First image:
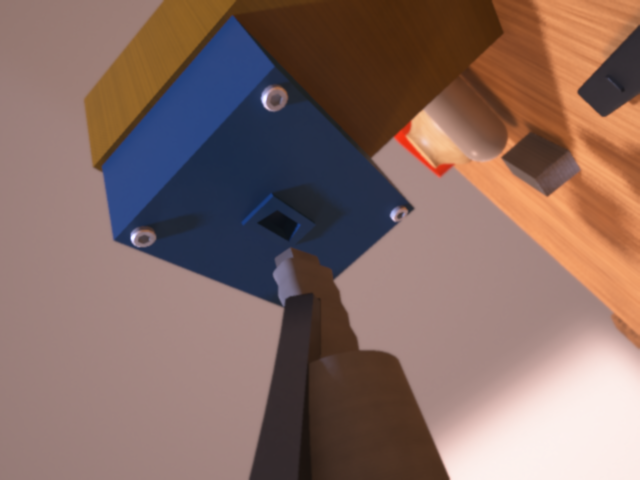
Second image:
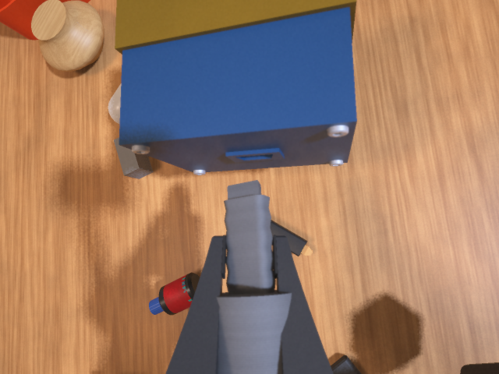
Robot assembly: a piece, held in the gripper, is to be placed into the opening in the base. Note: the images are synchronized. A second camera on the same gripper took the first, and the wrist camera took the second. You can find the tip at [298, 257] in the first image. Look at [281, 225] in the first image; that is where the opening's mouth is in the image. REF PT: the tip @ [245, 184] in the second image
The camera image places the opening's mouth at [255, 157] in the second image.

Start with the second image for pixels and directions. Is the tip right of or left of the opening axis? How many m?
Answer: 0.0044 m left
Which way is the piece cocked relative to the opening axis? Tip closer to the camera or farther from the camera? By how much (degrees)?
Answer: 8° farther
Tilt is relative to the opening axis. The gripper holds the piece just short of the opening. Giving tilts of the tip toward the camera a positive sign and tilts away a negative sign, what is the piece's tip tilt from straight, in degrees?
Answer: -8°
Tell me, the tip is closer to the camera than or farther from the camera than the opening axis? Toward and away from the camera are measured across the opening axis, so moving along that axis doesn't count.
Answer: closer
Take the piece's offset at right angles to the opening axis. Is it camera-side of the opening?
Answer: Yes.
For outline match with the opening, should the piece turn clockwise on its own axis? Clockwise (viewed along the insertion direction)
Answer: yes
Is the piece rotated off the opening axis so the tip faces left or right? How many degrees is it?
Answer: 2° left
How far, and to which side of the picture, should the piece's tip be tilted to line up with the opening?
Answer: 2° to the right
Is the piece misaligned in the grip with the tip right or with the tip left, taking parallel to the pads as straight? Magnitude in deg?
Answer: 3° left
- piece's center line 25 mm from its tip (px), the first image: [319, 323]
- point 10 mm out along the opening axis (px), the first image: [292, 245]
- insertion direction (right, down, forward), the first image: [-0.40, -0.66, 0.64]
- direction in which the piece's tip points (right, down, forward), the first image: [-0.27, -0.71, 0.65]
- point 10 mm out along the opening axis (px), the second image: [256, 180]
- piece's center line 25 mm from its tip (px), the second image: [248, 244]
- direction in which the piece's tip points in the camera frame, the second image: [-0.05, -0.96, 0.26]
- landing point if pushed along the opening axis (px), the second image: [245, 157]
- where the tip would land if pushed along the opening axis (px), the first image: [285, 233]
